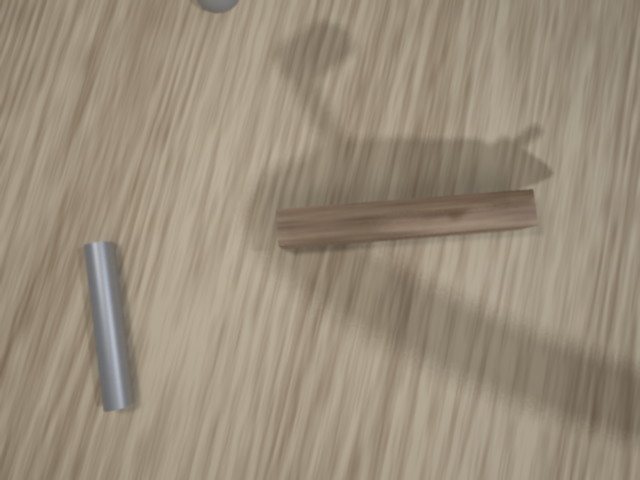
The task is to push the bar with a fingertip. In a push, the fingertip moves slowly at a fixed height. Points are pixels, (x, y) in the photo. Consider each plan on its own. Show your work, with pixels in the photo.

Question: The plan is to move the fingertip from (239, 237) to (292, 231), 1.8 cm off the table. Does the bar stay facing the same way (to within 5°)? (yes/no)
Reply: Center of mass: (402, 220)
The line of the push goes through the center of mass.
That leaves almost no lever to turn it.
Answer: yes

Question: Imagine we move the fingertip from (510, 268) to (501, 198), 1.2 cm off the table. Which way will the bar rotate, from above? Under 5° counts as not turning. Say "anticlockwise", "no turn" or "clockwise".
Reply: Center of mass: (402, 220)
Looking along the push, its line passes 8.3 cm right of the center of mass.
Pushing on the right turns it counterclockwise.
Answer: anticlockwise

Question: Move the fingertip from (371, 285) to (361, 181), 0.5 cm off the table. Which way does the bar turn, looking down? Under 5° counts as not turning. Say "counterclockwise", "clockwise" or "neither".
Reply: Center of mass: (402, 220)
Looking along the push, its line passes 2.9 cm left of the center of mass.
Pushing on the left turns it clockwise.
Answer: clockwise

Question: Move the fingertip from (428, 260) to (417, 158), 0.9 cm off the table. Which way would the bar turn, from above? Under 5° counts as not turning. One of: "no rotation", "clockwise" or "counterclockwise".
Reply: Center of mass: (402, 220)
Looking along the push, its line passes 1.9 cm right of the center of mass.
Pushing on the right turns it counterclockwise.
Answer: counterclockwise

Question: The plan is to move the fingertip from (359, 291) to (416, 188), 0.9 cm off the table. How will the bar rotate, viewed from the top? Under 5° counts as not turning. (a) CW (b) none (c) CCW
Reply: Center of mass: (402, 220)
Looking along the push, its line passes 0.2 cm left of the center of mass.
The fingertip meets that side 34° from head-on, so it slides along it, and the force ends up left of the center of mass.
That turns it clockwise.
Answer: a

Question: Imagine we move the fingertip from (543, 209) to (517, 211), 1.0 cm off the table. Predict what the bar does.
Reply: Center of mass: (402, 220)
The line of the push goes through the center of mass.
That leaves almost no lever to turn it.
Answer: It slides along with almost no turn.

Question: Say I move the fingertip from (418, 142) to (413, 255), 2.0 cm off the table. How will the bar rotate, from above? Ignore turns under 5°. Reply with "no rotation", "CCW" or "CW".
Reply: Center of mass: (402, 220)
Looking along the push, its line passes 0.8 cm left of the center of mass.
Pushing on the left turns it clockwise.
Answer: CW

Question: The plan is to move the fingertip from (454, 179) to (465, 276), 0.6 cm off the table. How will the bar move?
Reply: Center of mass: (402, 220)
Looking along the push, its line passes 4.8 cm left of the center of mass.
Pushing on the left turns it clockwise.
Answer: It slides, and turns clockwise by about 40° (seen from above).
